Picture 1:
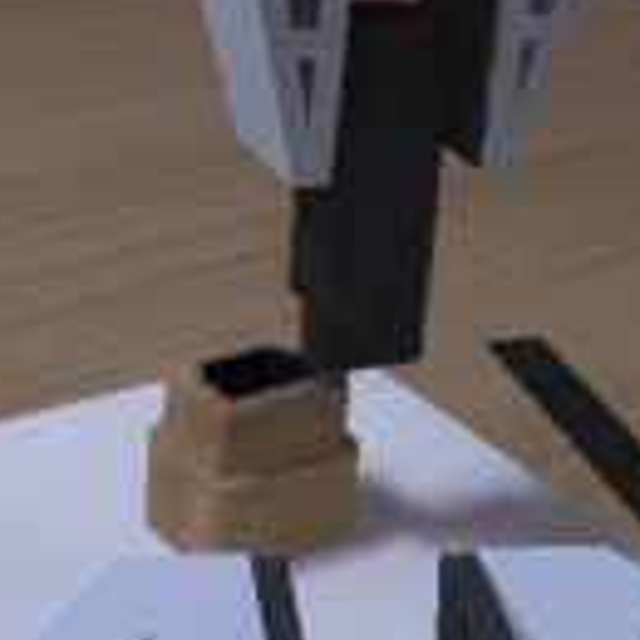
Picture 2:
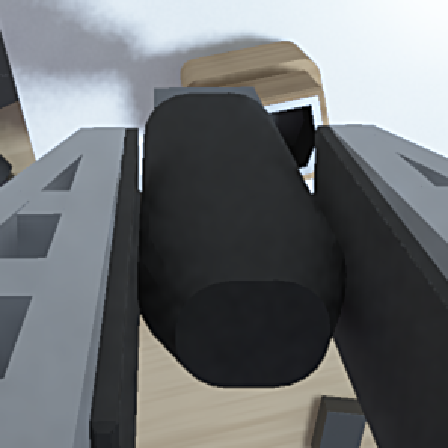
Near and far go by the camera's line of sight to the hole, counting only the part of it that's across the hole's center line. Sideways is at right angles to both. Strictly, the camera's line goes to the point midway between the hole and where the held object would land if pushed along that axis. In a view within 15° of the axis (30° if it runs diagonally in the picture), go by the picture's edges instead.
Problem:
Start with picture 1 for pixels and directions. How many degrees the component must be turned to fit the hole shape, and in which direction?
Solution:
11° counterclockwise
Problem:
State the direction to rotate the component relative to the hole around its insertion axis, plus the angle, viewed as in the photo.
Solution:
counterclockwise, 11°
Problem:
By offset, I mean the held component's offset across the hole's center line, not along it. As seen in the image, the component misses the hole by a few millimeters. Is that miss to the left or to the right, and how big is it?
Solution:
To the right, 12.3 mm
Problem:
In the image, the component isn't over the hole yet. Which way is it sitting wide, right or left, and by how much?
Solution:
Right, 12.3 mm
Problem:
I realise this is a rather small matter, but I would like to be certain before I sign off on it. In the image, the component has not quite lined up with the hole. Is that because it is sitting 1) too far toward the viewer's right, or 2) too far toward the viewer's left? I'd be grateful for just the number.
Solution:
1
